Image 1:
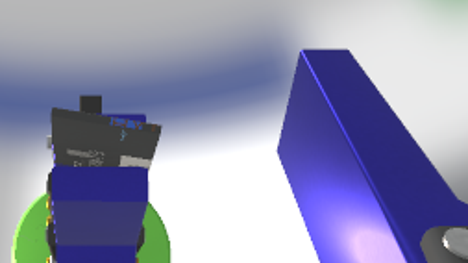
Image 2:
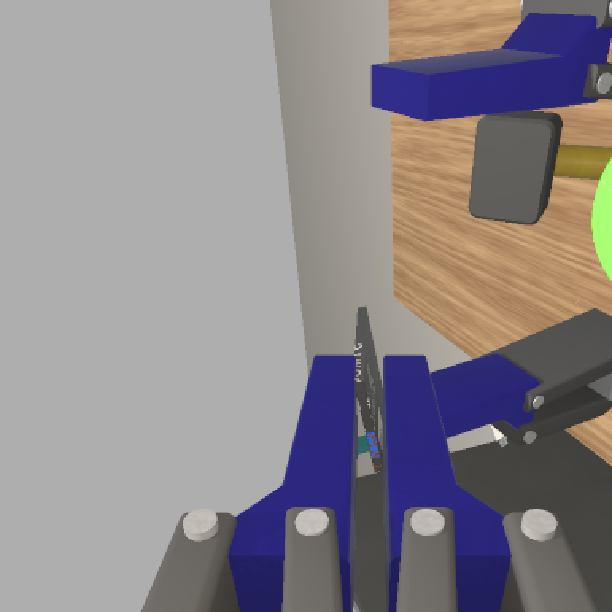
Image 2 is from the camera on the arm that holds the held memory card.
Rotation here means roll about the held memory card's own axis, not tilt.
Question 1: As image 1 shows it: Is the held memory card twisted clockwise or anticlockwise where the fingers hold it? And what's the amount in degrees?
Clockwise, 10°

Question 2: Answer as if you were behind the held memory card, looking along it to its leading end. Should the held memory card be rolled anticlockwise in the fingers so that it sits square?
No

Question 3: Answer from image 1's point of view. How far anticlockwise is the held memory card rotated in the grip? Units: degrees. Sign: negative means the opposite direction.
-10

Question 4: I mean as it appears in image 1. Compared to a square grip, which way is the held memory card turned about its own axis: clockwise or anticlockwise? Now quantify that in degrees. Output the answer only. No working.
Clockwise, 10°
